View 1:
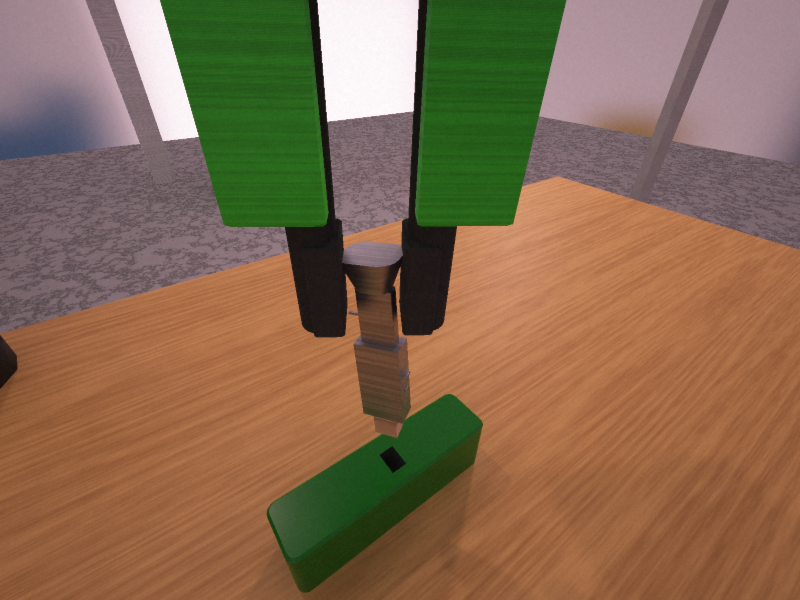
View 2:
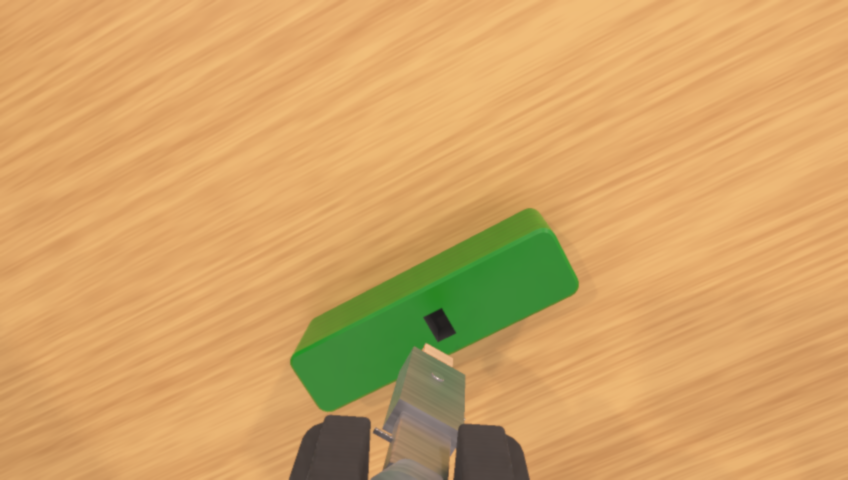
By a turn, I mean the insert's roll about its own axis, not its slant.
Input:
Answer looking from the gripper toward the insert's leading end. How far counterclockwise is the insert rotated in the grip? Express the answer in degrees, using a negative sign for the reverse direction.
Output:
-25
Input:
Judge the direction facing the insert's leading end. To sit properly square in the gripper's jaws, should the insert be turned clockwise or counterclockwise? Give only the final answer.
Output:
clockwise
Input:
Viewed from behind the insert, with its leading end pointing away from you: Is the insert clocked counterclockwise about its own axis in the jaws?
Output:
no
